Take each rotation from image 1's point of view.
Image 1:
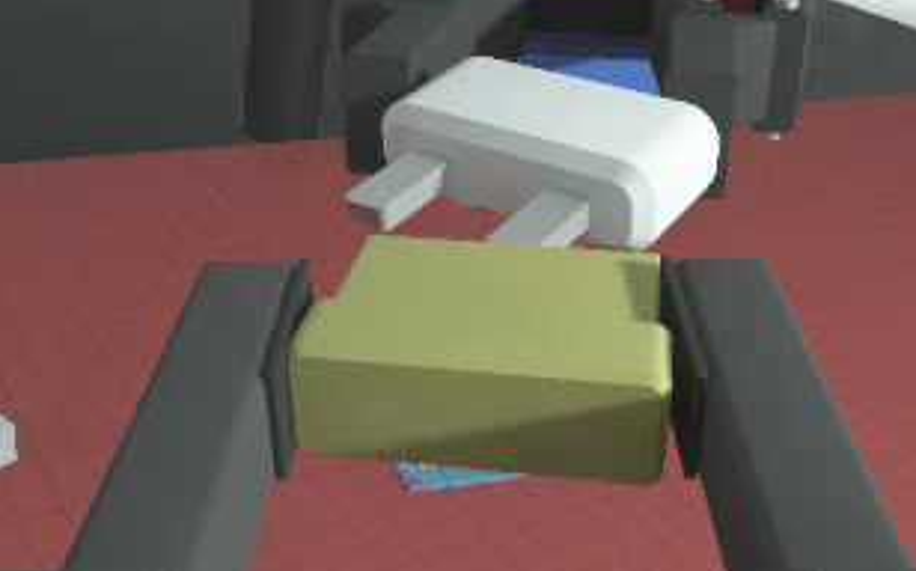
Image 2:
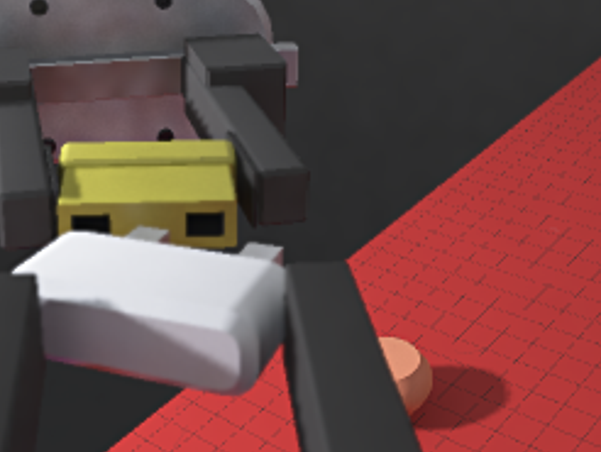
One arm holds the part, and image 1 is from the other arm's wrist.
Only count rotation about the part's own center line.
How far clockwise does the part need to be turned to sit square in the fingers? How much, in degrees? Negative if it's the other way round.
1
